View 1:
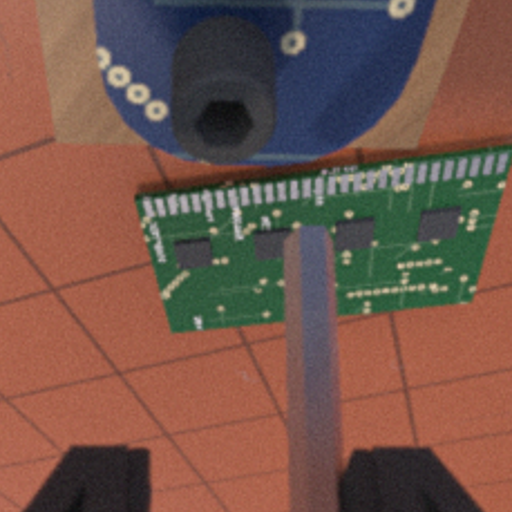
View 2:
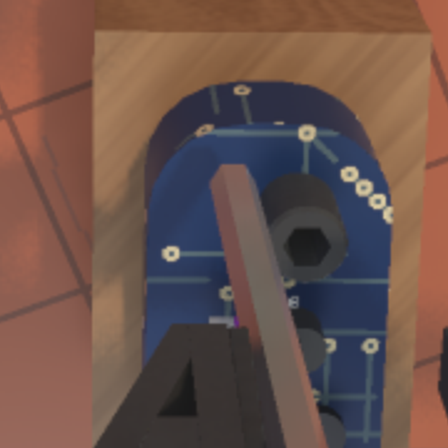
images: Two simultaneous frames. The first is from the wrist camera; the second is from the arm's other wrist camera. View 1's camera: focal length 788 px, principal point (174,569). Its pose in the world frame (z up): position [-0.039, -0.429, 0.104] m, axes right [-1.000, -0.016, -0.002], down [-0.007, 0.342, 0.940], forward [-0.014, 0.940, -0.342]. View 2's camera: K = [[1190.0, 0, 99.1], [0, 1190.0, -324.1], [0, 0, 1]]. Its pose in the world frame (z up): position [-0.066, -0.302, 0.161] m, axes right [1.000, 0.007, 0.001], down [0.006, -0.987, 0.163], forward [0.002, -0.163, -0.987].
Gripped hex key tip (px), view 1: (308,239)
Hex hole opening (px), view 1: (224,124)
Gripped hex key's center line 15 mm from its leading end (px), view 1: (313,379)
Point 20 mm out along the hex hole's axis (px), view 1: (229,327)
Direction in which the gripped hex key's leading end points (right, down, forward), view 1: [0.03, -0.94, 0.33]
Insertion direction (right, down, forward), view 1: [0.00, -0.94, 0.34]
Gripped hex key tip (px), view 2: (232,181)
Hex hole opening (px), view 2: (307,246)
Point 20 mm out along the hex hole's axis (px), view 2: (346,391)
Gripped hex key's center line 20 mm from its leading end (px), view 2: (264,315)
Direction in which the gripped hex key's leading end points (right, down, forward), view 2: [-0.03, -0.15, 0.99]
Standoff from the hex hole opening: 0.0030 m
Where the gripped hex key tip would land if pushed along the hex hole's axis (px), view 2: (228,163)
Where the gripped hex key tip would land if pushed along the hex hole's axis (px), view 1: (306,213)
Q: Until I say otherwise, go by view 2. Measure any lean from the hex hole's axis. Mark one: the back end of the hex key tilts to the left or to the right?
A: right
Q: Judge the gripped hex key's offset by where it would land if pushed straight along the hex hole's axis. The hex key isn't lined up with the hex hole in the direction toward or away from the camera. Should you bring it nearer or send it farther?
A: Farther
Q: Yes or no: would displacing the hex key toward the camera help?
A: No
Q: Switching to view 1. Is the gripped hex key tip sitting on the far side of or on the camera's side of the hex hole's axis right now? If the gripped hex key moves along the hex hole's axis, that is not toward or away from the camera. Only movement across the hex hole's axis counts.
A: Far side
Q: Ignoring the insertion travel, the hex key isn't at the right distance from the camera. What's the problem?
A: It's too far from the camera.
